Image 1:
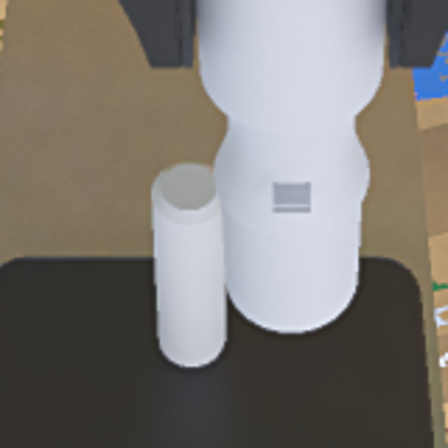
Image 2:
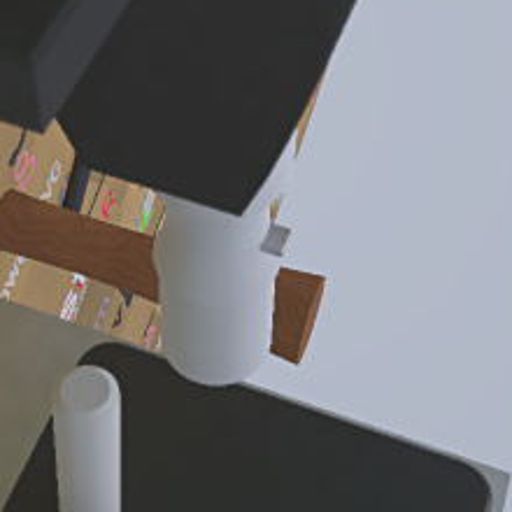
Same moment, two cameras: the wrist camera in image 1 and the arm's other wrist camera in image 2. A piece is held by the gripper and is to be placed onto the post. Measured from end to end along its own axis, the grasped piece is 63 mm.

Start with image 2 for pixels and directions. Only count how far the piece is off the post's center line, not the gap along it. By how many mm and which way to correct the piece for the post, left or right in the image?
17.4 mm left
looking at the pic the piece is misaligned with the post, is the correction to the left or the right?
to the left
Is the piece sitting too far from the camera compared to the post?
Yes
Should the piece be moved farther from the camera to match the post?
No
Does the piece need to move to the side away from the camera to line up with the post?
No
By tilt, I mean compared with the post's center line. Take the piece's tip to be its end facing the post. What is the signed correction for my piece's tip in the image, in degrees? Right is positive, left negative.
-3°
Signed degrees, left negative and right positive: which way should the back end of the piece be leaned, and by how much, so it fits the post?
+3°
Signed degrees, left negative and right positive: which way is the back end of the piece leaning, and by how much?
-3°
